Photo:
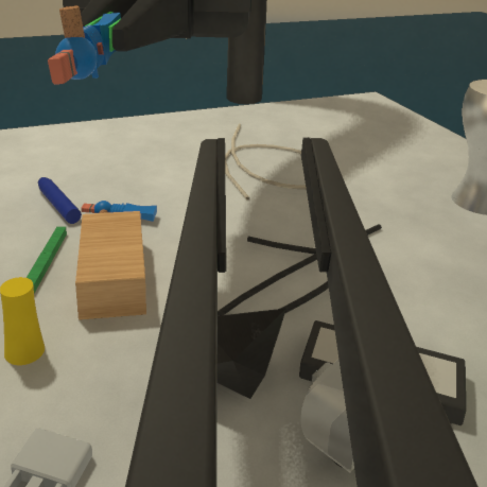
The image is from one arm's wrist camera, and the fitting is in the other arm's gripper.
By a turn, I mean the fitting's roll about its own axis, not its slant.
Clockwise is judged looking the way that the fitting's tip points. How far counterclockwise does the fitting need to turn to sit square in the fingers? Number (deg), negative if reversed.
7
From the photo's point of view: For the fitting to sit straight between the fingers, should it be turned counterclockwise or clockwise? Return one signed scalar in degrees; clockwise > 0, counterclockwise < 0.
7
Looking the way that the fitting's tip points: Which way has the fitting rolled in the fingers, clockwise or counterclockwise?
clockwise
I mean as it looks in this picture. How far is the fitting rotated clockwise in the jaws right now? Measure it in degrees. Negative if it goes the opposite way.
-7
